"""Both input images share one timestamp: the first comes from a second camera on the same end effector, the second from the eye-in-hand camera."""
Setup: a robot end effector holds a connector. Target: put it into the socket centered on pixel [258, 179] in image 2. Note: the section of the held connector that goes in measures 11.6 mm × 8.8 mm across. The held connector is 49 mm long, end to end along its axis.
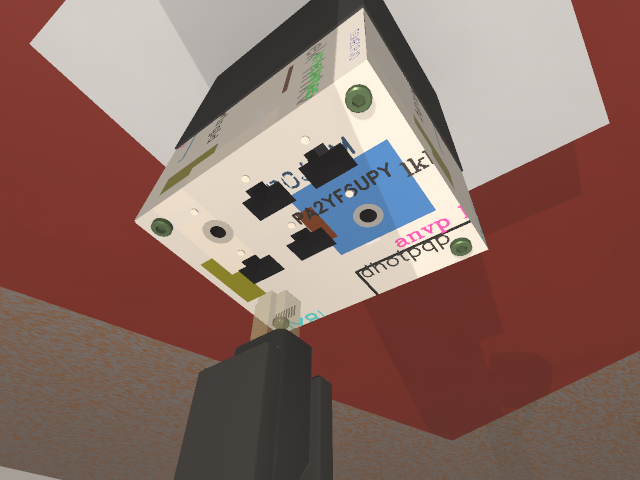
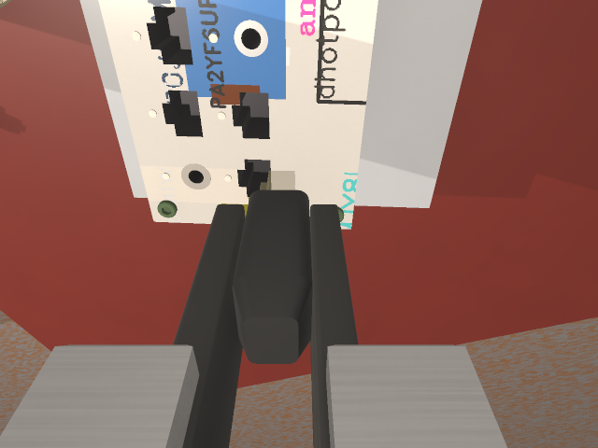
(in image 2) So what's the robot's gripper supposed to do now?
Tilt the connector's rear end 2° left, pivoting on its tip. Move the connector 7.0 mm left and 2.9 mm to the far side. Then guide it straight in.
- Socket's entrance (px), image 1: (261,269)
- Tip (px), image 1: (278,302)
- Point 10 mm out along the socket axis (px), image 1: (255,296)
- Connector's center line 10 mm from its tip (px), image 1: (275,332)
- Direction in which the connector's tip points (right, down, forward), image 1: [0.01, -0.69, 0.73]
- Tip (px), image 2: (282,190)
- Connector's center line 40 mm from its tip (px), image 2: (274,300)
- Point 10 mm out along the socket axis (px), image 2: (253,198)
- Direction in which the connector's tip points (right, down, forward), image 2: [0.00, -0.57, 0.82]
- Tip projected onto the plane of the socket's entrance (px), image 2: (284,175)
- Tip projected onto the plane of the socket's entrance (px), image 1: (281,282)
